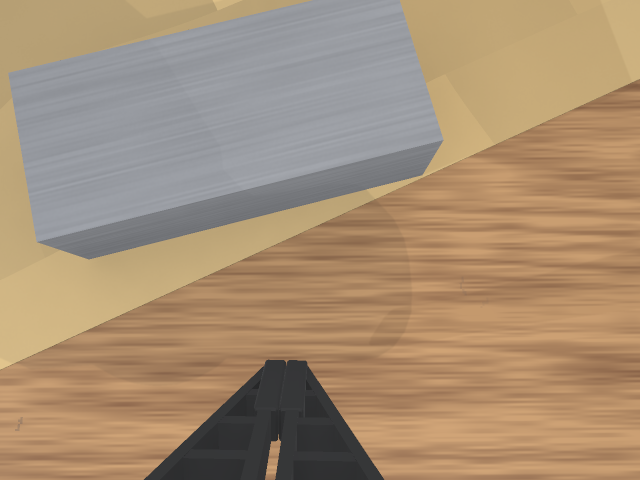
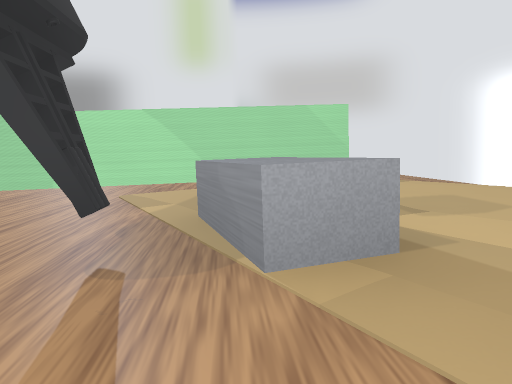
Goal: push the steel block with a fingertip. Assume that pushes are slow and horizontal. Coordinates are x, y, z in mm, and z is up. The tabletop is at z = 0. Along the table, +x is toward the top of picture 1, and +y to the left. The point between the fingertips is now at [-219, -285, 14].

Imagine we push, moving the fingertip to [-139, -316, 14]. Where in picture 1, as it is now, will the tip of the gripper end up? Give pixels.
[392, 96]

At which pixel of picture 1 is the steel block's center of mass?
[232, 128]

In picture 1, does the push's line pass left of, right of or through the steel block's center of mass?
Right of it

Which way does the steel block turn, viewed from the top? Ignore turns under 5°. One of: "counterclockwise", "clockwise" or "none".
counterclockwise

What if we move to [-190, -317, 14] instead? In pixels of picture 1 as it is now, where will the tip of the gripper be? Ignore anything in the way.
[399, 267]

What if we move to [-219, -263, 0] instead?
[216, 370]
